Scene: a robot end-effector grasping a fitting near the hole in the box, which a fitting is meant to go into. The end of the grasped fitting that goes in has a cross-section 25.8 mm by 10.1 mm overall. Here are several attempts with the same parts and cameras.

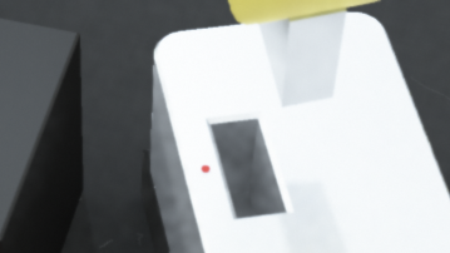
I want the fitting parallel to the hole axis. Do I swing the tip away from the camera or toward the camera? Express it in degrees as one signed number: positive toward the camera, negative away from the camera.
11

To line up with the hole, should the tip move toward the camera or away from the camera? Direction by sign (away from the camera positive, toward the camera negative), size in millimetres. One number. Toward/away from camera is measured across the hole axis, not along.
-7.8
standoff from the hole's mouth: 25.6 mm

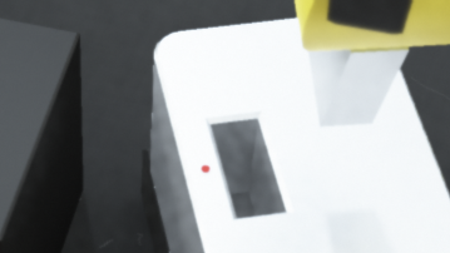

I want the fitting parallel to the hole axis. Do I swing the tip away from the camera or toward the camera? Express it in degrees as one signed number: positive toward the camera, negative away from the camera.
14

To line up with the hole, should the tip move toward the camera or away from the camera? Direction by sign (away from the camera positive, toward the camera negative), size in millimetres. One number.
-4.0
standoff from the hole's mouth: 26.4 mm

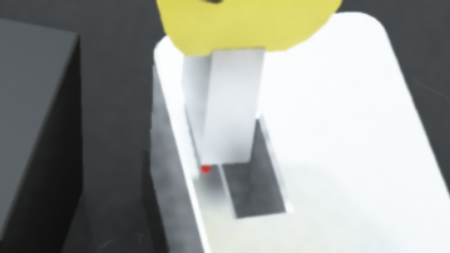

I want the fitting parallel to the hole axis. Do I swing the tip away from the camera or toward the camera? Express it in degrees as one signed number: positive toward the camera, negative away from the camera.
-8

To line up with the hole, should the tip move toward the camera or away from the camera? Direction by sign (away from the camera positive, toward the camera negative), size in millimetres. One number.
-6.4
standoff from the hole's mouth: 3.6 mm

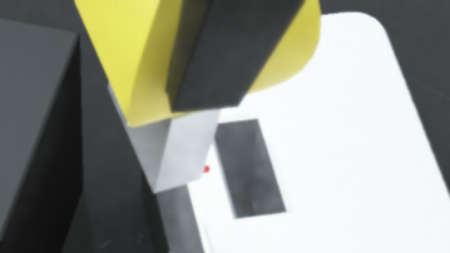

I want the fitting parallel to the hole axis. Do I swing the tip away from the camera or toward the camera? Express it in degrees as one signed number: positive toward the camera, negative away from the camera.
10

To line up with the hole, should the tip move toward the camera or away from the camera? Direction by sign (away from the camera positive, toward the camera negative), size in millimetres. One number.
2.2
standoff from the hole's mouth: 8.6 mm

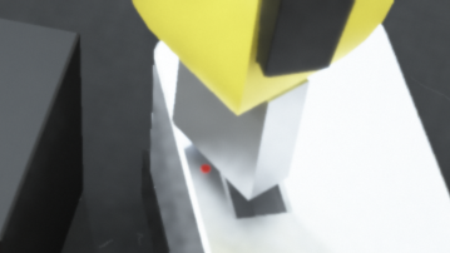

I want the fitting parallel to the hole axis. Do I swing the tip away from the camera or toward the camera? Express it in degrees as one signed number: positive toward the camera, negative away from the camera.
-1

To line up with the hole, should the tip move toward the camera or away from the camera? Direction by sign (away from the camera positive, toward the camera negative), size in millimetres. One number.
0.9
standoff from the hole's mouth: 4.0 mm

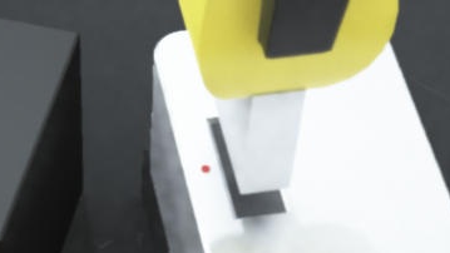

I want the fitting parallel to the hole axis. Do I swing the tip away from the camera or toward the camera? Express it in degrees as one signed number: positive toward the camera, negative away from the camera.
0

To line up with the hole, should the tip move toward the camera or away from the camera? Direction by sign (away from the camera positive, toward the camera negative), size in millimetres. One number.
0.0
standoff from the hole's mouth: 5.6 mm

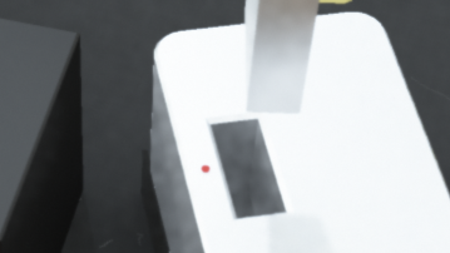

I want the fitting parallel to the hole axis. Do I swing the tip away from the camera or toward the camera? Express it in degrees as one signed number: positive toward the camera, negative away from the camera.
0

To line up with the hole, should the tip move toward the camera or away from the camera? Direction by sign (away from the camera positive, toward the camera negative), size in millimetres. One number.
0.3
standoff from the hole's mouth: 28.9 mm
